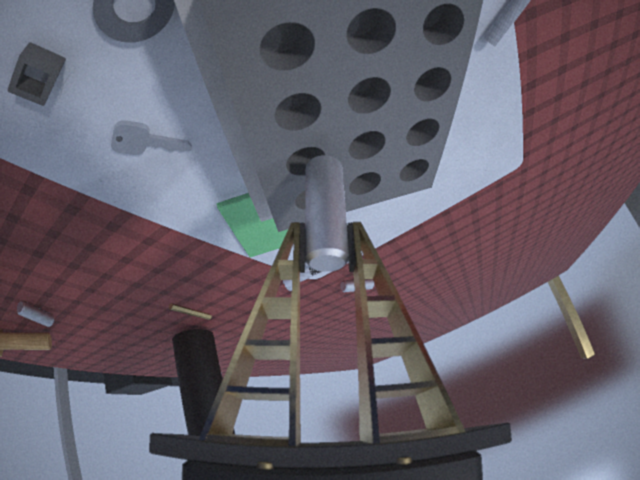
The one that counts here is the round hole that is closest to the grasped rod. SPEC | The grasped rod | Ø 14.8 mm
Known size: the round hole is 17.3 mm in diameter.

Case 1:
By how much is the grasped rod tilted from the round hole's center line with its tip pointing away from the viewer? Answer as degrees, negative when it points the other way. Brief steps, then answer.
If it were straight, the grasped rod would be seen about 51° from end-on
It's seen about 45° from end-on
Its tail end leans 51 - 45 = 6° toward the viewer, so its tip points away from the viewer
=> 6
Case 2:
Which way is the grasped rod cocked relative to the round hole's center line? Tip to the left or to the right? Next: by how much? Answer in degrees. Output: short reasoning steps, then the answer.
Tip at (323,165)
30 mm back along its center line: (326,226)
If it were straight, that would be at (348,226)
The difference has a component of 21.0 px to the left
At about 2.8 px/mm, that's 21.0 / 2.8 = 7.5 mm
Its tail end leans asin(7.5 / 30) = 14° that way, so its tip points to the right
=> 14° right
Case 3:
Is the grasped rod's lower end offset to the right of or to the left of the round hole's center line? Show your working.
Tip at (323,165), round hole at (306,161)
Gap along the axis ≈ 5.8 mm
Pushed straight in, it lands at (319,155)
Its miss has a component of 14.8 px to the right
Scale that way ≈ 2.39 px/mm
Offset = 14.8 / 2.39 = 6.2 mm
=> Right
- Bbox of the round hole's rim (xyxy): [286, 146, 325, 175]
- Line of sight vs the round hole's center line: 49°
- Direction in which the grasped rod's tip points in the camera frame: [-0.02, -0.85, 0.53]
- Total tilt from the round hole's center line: 16°
